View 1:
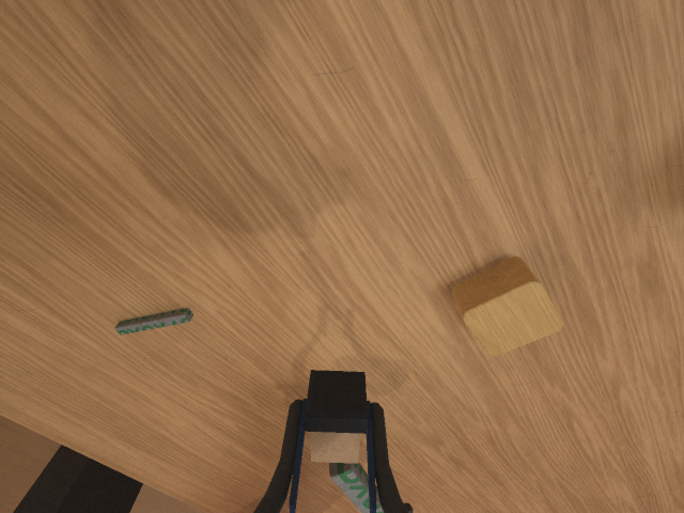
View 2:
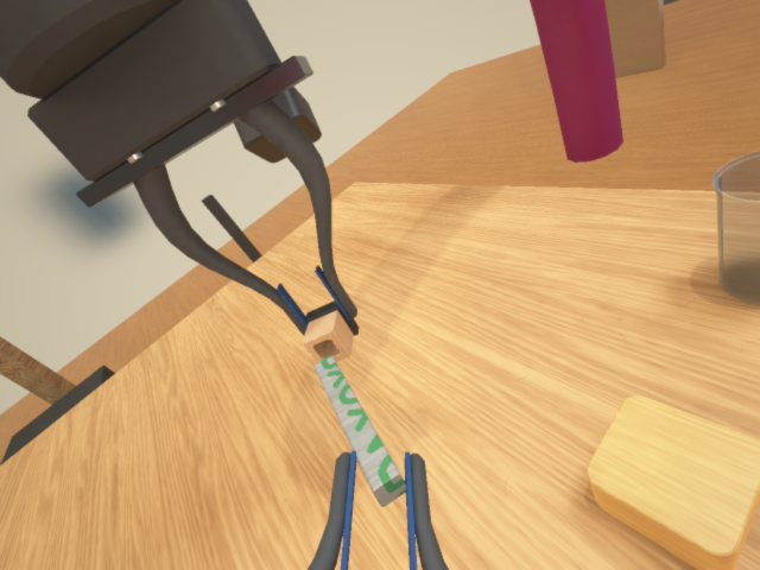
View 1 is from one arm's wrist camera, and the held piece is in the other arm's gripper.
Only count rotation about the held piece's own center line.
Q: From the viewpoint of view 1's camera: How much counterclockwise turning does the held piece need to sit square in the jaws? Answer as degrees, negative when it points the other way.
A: 22

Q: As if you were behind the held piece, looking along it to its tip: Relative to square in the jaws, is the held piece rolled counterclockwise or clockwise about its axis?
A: counterclockwise

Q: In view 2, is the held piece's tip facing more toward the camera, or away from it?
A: away

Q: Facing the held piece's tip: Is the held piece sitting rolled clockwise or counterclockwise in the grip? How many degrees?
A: 22° clockwise

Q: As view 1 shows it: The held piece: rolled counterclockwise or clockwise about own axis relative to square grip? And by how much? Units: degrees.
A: 22° clockwise
